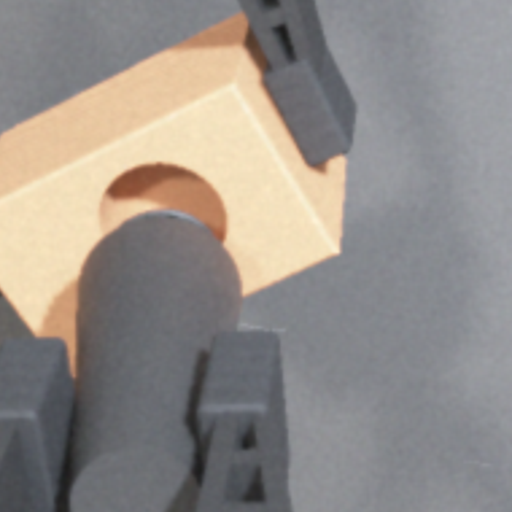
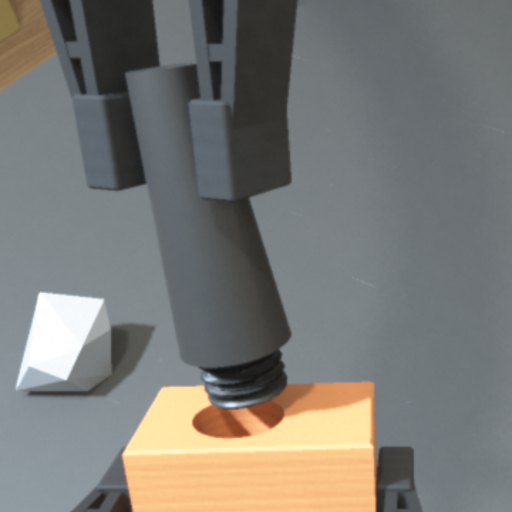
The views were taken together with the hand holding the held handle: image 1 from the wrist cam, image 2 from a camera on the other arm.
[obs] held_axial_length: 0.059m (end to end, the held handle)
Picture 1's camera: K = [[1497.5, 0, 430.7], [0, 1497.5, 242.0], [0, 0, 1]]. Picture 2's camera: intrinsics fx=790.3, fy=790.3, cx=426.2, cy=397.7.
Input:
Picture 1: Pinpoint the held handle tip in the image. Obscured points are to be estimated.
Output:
(164, 260)
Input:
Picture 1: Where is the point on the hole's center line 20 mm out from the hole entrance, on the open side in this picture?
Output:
(140, 295)
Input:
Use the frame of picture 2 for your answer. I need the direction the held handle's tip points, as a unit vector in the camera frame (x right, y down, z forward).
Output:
[0.12, 0.88, 0.45]
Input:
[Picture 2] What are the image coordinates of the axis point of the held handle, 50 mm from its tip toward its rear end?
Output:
(180, 123)
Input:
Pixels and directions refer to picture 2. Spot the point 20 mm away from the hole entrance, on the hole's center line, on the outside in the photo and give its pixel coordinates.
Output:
(227, 318)
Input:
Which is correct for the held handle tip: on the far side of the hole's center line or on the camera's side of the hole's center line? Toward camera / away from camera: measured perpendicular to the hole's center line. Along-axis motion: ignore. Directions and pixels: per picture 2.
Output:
Far side
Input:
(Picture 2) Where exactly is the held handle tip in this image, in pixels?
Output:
(248, 391)
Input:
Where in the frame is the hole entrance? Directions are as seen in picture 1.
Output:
(163, 220)
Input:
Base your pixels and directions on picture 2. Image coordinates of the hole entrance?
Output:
(238, 417)
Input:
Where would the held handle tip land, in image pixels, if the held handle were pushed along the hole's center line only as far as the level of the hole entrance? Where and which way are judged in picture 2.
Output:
(250, 408)
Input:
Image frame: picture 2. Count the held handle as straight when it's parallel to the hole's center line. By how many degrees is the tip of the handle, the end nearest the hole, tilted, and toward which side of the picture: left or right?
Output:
7° to the right
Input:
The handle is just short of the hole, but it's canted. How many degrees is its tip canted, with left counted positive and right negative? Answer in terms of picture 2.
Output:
-7°
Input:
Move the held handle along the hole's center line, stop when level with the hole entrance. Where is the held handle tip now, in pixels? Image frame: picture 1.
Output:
(167, 247)
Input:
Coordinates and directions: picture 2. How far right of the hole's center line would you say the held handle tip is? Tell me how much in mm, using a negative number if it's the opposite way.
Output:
2
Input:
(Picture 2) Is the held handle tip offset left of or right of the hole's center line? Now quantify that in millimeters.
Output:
Right, 2 mm
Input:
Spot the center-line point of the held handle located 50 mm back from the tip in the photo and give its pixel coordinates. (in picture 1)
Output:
(141, 457)
